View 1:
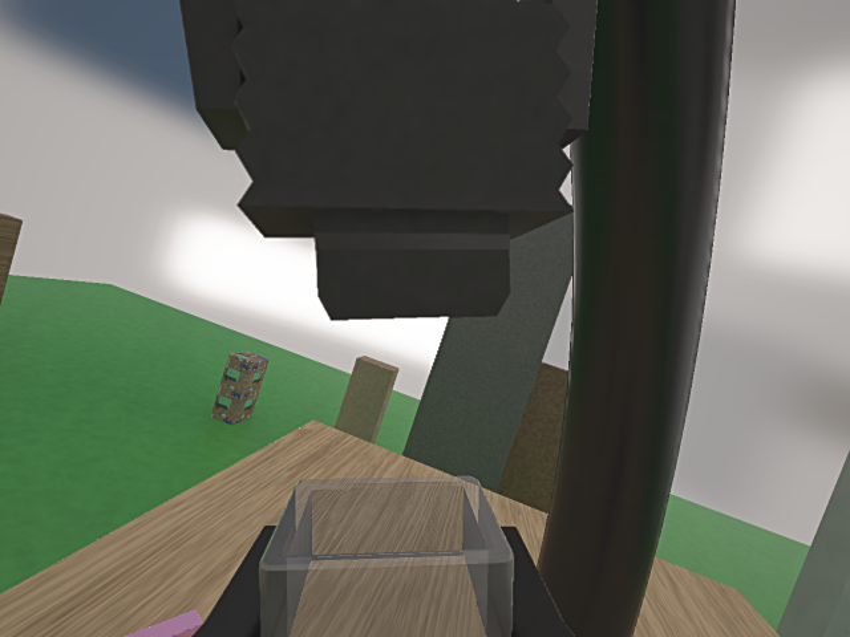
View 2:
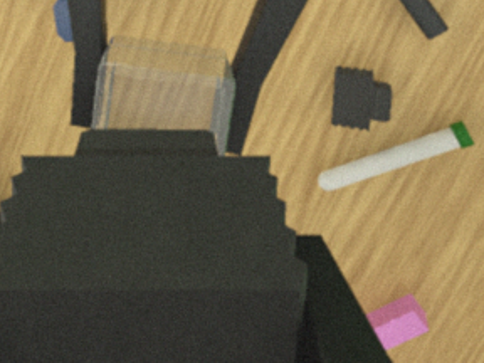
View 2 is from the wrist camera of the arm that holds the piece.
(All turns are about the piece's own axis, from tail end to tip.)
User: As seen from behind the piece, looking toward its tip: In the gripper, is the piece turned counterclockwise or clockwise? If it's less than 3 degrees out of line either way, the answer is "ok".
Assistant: ok
